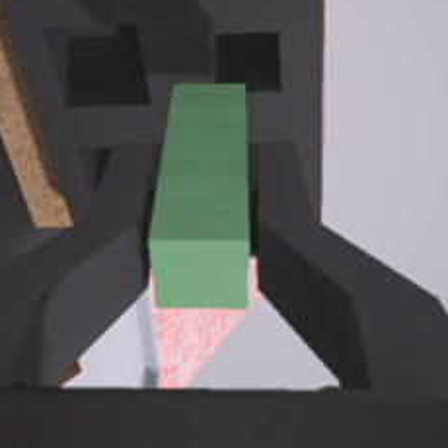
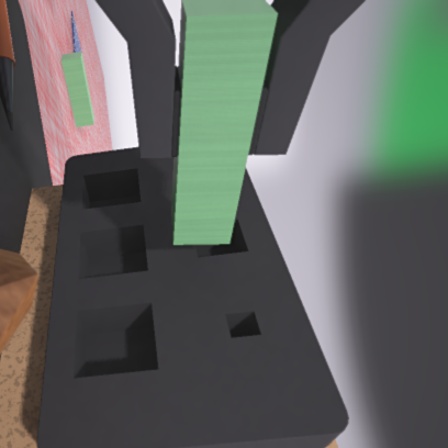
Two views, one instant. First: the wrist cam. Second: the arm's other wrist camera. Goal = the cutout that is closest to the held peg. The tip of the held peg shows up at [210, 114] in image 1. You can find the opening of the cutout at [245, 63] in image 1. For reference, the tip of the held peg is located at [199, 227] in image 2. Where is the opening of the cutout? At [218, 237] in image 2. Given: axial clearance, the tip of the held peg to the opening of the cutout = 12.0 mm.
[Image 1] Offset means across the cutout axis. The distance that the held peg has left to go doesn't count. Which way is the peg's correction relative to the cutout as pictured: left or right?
Right
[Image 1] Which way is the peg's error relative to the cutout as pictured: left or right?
Left
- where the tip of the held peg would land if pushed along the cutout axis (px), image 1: [215, 88]
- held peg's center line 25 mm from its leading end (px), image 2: [208, 150]
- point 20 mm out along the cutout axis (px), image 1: [240, 108]
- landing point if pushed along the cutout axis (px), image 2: [197, 254]
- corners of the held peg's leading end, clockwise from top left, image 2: [171, 212], [222, 211], [229, 243], [173, 244]
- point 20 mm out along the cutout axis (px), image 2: [223, 188]
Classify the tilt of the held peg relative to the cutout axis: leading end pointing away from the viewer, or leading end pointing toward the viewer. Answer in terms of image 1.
away
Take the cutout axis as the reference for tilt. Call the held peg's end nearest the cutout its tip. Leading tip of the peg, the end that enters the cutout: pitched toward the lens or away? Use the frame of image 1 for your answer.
Away
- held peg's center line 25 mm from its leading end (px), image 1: [206, 175]
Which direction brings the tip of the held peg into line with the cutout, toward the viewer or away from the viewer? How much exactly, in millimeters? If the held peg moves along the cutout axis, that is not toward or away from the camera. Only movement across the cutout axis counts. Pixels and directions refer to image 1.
8.9 mm toward
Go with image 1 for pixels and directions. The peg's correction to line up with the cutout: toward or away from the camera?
Toward
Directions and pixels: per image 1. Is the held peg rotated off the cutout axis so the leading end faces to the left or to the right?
left
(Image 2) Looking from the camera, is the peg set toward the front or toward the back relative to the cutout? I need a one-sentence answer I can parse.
It is set toward the front.
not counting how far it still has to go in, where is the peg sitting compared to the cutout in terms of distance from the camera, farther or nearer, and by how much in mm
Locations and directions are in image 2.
nearer, 9.0 mm
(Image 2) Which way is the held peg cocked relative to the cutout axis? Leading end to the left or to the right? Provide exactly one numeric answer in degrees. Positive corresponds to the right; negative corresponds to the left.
-4
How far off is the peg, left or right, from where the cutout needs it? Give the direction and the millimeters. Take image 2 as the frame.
6.9 mm left
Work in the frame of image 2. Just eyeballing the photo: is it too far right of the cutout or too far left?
It's too far left.
